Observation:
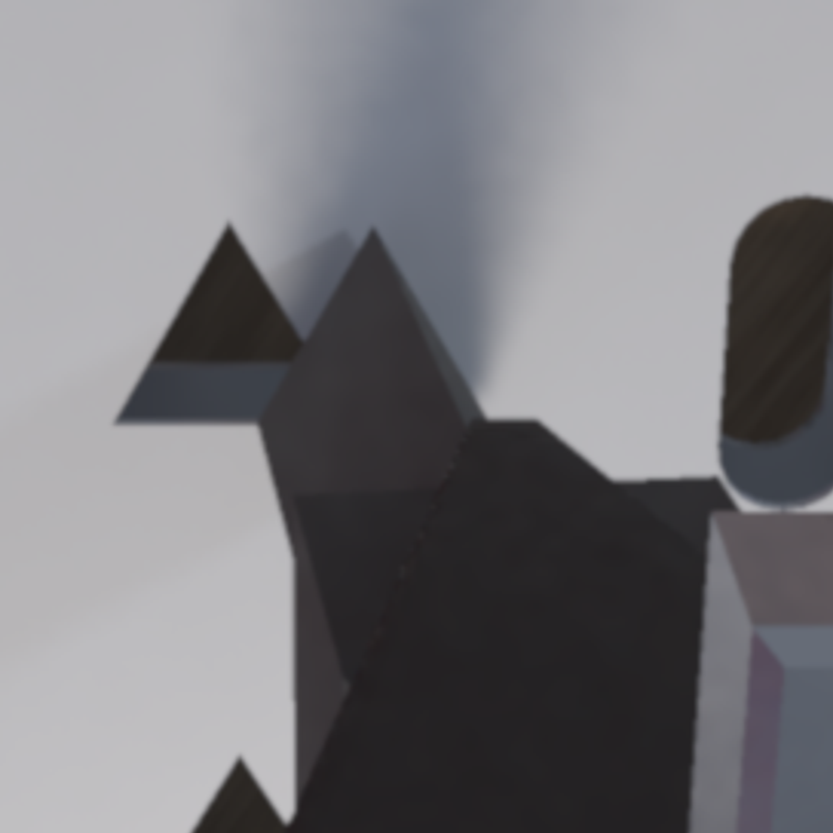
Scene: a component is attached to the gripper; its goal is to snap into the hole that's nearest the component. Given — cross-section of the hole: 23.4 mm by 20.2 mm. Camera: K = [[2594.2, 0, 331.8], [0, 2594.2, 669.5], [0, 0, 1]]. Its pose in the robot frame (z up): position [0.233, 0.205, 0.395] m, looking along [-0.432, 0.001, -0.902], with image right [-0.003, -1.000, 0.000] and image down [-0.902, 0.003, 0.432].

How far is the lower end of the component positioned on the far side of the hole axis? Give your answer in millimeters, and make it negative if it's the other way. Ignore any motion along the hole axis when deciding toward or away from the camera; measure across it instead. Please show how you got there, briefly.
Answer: Tip at (372, 355), hole at (231, 358)
Gap along the axis ≈ 2.6 mm
Pushed straight in, it lands at (371, 346)
Its miss has a component of 16.7 px toward the camera
Scale that way ≈ 10.08 px/mm
Offset = 16.7 / 10.08 = 1.7 mm
Answer: -1.7
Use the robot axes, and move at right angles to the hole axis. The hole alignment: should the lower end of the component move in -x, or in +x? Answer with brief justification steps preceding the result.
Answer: Move right ≈ -13.2 mm, along [-0.04, -1.00, 0.00]
Move away from the camera ≈ 1.7 mm, along [-1.00, 0.04, 0.00]
x: -13.2 × -0.04 + 1.7 × -1.0 = -1.2 mm
Answer: -x
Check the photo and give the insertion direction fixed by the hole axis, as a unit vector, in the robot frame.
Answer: [0.00, 0.00, -1.00]
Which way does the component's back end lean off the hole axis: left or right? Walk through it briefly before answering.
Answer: Tip at (372, 355)
30 mm back along its center line: (420, 477)
If it were straight, that would be at (377, 471)
The difference has a component of 43.8 px right
At about 11.99 px/mm, that's 43.8 / 11.99 = 3.7 mm
Its back end leans asin(3.7 / 30) = 7° that way, so its tip points left
Answer: Right
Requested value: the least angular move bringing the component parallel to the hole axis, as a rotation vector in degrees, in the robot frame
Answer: [-7, 1, 0]
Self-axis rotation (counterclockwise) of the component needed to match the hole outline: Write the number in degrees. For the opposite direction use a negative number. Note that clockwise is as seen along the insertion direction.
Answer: 0
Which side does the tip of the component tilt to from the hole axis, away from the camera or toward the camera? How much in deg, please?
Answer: Toward, 1°
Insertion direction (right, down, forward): [0.00, -0.43, 0.90]
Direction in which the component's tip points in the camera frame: [-0.12, -0.45, 0.89]
